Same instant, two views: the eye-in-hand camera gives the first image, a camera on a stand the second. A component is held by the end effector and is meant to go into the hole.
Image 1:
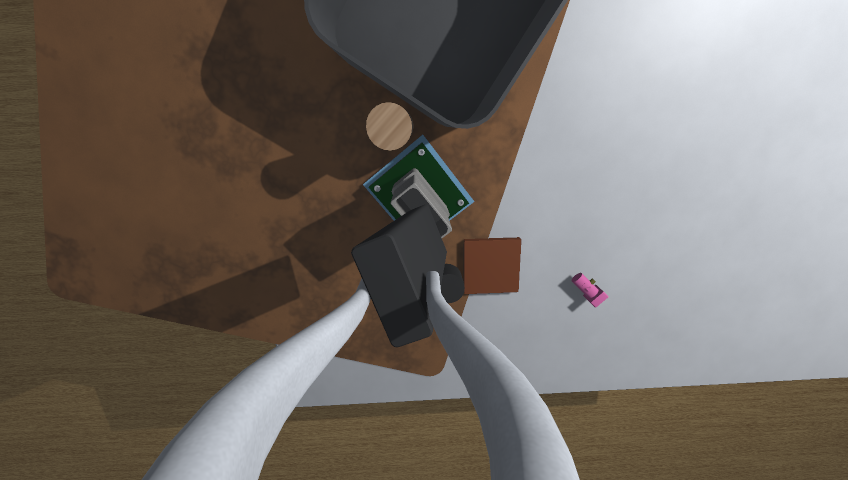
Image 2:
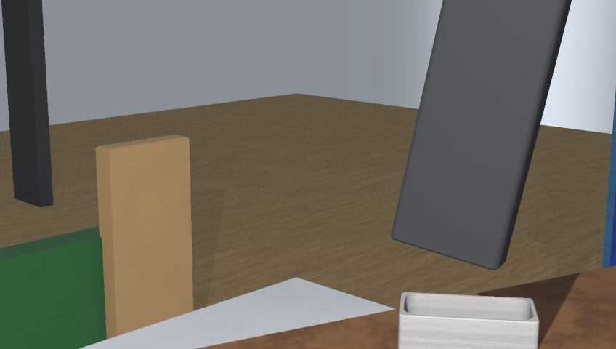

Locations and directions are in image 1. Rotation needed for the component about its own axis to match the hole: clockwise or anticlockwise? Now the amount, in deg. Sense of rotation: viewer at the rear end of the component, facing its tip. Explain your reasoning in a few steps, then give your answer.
Across its tip, its midline runs from (417, 208) to (437, 256)
Matched to the hole, that would run from (411, 211) to (443, 253)
So it's rolled about 16° clockwise
So: 16° anticlockwise
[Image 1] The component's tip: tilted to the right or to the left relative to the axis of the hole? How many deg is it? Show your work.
Tip at (427, 232)
50 mm back along its center line: (418, 247)
If it were straight, that would be at (430, 260)
The difference has a component of 10.6 px to the left
At about 1.95 px/mm, that's 10.6 / 1.95 = 5.4 mm
Its rear end leans asin(5.4 / 50) = 6° that way, so its tip points to the right
So: 6° right
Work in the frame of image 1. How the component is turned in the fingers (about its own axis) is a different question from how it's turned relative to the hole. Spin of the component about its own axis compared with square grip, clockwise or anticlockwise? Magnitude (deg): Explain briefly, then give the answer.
Across its tip, its midline runs from (417, 208) to (437, 256)
Square in the fingers, that would run from (427, 206) to (427, 258)
So it's rolled about 22° anticlockwise
So: 22° anticlockwise
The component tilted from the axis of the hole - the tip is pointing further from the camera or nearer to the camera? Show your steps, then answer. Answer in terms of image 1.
Tip at (427, 232)
50 mm back along its center line: (418, 247)
If it were straight, that would be at (430, 260)
The difference has a component of 13.7 px nearer to the camera
At about 1.83 px/mm, that's 13.7 / 1.83 = 7.5 mm
Its rear end leans asin(7.5 / 50) = 9° that way, so its tip points further from the camera
So: further
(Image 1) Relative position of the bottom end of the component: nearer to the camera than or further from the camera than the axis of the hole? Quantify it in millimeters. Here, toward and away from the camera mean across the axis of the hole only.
6.5 mm further
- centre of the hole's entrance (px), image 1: (421, 216)
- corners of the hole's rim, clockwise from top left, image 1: (392, 203), (414, 185), (450, 229), (428, 246)
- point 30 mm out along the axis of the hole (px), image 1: (422, 228)
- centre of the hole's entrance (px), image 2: (467, 306)
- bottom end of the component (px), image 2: (447, 250)
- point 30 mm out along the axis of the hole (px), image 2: (471, 214)
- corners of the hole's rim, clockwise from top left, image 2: (405, 293), (529, 299), (534, 320), (403, 313)
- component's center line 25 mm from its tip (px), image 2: (465, 174)
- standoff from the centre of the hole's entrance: 17.9 mm
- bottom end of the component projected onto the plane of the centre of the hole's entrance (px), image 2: (445, 303)
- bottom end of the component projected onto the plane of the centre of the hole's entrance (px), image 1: (426, 225)
